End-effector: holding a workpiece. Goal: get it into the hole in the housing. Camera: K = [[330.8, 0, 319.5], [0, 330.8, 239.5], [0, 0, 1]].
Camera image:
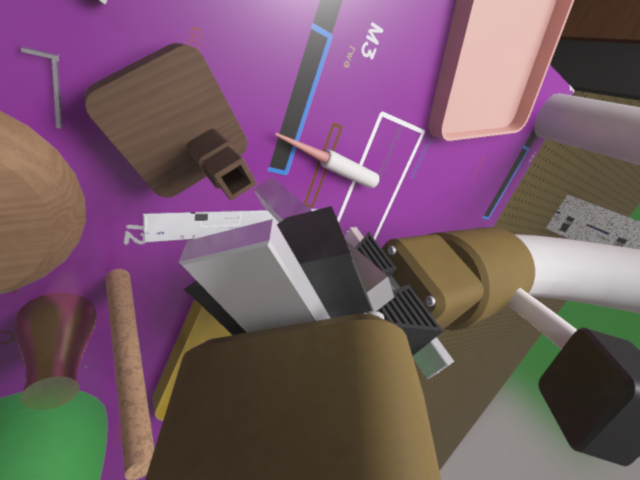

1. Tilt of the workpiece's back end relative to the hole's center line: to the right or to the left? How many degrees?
0 degrees
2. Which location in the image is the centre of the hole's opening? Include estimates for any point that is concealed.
(236, 180)
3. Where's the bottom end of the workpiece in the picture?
(267, 191)
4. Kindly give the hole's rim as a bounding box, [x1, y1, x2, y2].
[220, 164, 251, 195]
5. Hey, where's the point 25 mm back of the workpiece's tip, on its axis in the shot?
(292, 215)
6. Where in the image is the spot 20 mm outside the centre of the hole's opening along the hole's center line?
(250, 195)
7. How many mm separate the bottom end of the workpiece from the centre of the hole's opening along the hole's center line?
24.9 mm
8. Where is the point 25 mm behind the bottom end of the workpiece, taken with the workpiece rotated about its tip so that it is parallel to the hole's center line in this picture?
(292, 215)
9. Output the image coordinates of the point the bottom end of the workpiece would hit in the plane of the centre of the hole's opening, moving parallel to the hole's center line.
(248, 172)
